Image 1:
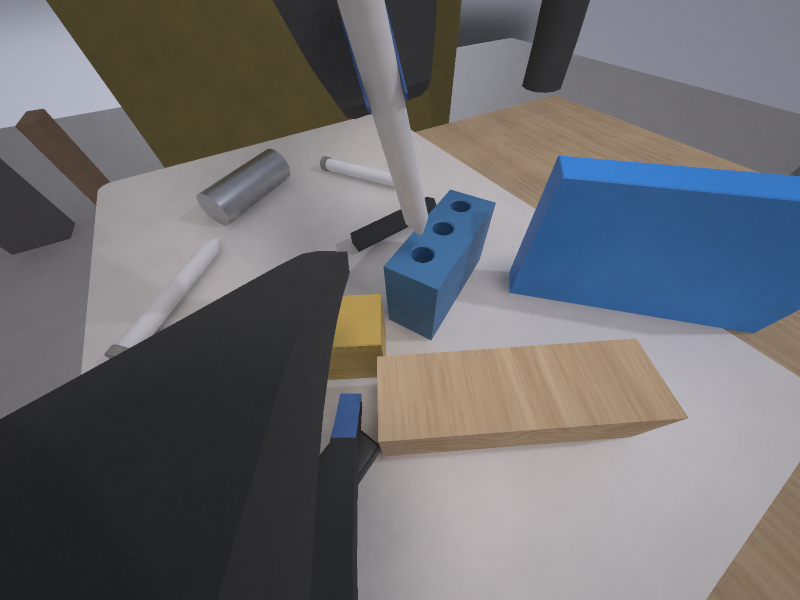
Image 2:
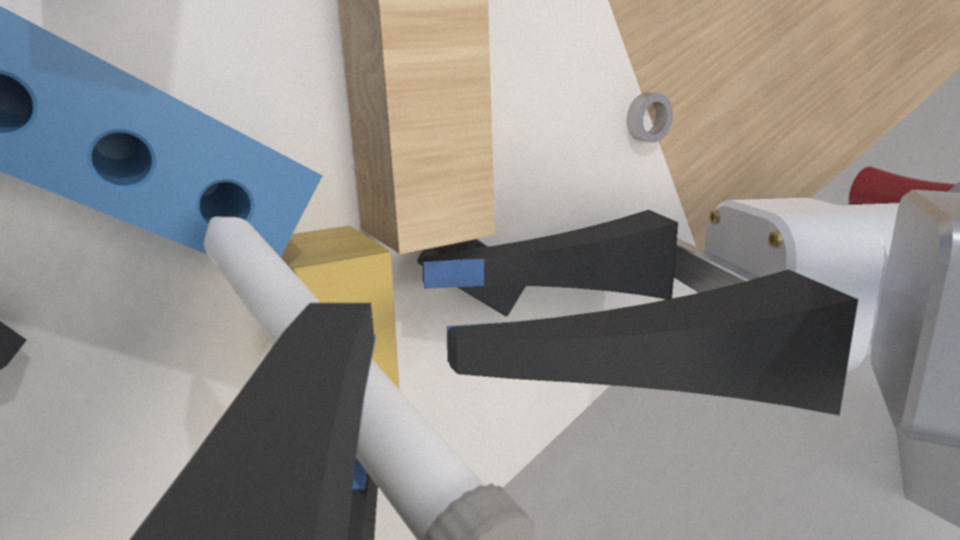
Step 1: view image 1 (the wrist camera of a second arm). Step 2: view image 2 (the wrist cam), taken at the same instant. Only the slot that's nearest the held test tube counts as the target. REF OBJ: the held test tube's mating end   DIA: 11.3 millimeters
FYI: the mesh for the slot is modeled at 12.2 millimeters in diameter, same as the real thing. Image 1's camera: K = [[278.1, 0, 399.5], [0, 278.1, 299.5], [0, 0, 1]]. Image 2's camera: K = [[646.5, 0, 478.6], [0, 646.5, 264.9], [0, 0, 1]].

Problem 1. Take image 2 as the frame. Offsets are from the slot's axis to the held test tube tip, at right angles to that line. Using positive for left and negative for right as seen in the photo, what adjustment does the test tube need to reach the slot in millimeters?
-4 mm
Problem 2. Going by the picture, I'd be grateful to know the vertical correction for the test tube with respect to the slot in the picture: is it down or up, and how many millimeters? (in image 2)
Up, 1 mm
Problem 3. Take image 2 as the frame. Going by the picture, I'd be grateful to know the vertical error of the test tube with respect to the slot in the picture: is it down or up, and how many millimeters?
Down, 1 mm
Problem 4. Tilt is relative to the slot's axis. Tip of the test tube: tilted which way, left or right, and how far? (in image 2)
8° to the left
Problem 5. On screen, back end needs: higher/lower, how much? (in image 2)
Higher, 12°
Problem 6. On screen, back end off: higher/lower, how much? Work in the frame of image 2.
Lower, 12°
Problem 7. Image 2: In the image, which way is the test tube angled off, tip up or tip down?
Tip up
